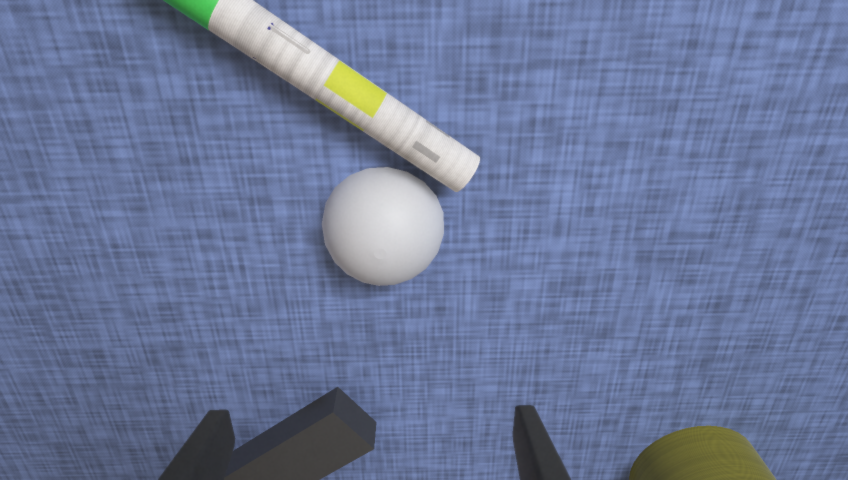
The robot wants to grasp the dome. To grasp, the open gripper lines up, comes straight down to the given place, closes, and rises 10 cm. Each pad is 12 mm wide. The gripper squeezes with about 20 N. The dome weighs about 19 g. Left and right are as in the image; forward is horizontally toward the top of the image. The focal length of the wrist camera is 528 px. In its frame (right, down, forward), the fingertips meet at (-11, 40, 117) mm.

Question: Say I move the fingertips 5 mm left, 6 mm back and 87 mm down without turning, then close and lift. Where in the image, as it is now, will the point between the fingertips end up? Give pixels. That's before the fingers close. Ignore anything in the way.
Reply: (375, 257)

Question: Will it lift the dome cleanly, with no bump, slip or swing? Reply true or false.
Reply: false

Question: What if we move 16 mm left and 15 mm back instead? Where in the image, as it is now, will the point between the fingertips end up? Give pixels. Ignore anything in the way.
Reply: (309, 472)

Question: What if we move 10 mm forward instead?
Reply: (371, 387)

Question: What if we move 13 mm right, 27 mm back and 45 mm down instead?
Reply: (425, 377)

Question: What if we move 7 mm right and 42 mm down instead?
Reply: (407, 313)

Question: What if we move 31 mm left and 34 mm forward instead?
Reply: (203, 294)

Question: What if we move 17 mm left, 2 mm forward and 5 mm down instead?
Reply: (297, 399)

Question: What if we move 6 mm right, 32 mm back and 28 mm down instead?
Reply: (405, 427)
